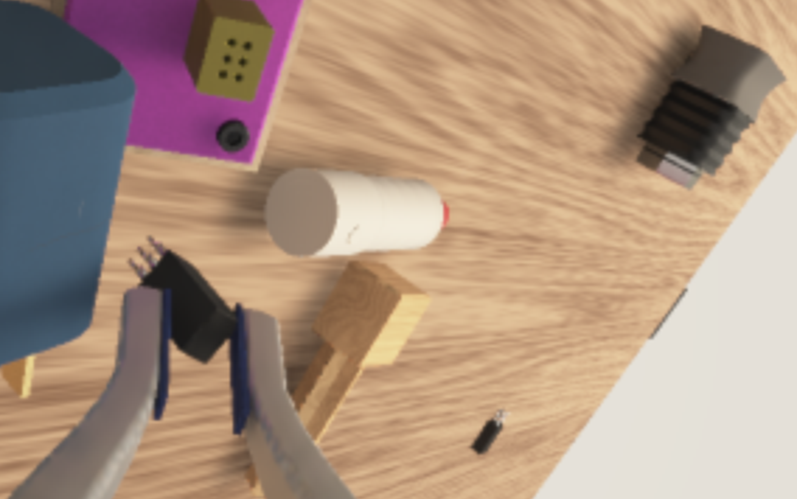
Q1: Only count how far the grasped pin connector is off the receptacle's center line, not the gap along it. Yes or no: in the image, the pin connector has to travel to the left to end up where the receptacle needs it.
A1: No
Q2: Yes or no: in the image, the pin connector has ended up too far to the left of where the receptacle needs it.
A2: Yes
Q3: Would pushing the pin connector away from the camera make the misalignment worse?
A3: Yes
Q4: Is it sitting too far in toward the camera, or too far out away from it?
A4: Too far out away from it
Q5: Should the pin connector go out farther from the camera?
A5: No
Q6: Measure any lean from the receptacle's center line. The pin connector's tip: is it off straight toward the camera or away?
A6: Toward, by 5°.
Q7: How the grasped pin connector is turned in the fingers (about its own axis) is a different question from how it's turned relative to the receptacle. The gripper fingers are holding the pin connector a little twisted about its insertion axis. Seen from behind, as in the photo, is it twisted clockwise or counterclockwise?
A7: Clockwise
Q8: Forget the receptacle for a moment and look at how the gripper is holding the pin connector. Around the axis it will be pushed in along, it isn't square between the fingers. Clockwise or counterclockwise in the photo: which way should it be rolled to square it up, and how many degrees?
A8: counterclockwise, 29 degrees
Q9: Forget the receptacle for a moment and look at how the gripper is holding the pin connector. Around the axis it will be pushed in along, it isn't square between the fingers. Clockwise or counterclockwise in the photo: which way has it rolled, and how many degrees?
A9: clockwise, 29 degrees
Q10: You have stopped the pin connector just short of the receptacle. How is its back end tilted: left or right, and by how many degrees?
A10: Right, 15°
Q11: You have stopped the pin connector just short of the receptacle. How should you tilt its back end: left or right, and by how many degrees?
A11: Left, 15°
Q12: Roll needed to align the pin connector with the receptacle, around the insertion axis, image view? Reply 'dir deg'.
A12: ccw 30
